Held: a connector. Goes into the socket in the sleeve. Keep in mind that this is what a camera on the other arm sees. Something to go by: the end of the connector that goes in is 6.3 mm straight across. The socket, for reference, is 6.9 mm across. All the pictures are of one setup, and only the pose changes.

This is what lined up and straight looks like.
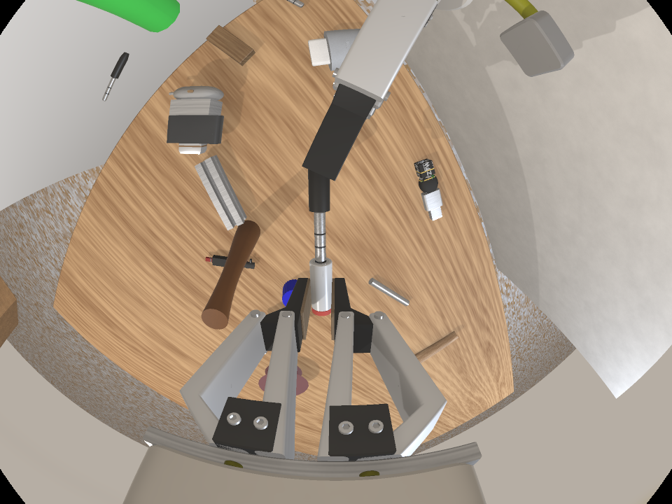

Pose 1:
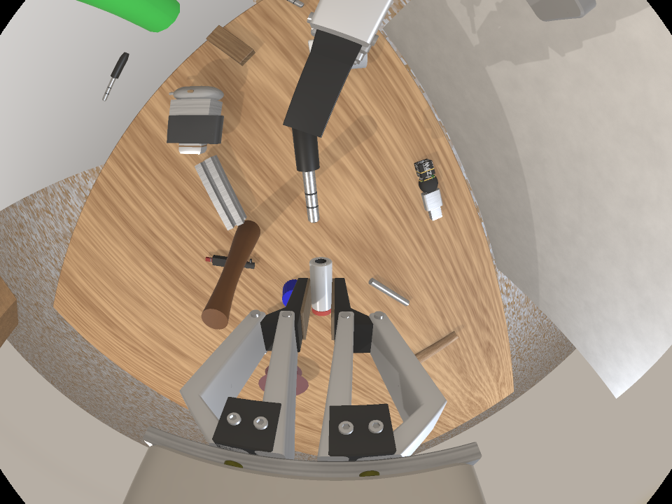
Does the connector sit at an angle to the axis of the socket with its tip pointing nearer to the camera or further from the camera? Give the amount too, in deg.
13° further
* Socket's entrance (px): (320, 261)
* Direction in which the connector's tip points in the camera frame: [0.06, 0.81, 0.58]

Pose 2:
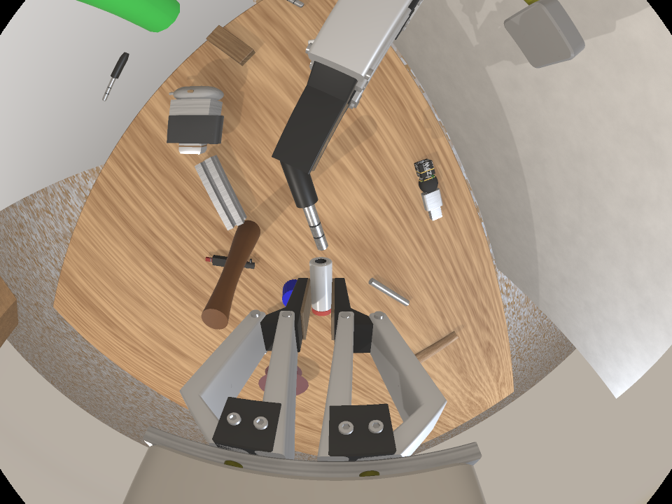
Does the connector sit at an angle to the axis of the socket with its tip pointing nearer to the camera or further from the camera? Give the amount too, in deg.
16° further
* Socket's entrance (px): (320, 261)
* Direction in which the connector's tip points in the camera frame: [0.24, 0.76, 0.61]

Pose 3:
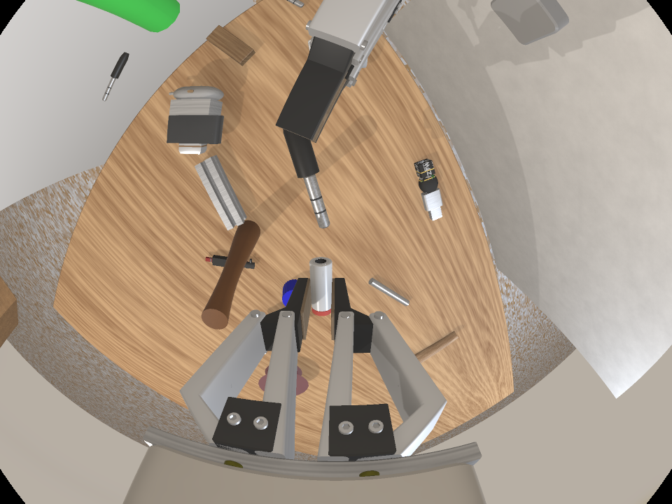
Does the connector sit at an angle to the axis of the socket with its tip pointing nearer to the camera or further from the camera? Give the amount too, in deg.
7° further
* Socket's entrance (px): (320, 261)
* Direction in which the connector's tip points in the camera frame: [0.26, 0.84, 0.48]
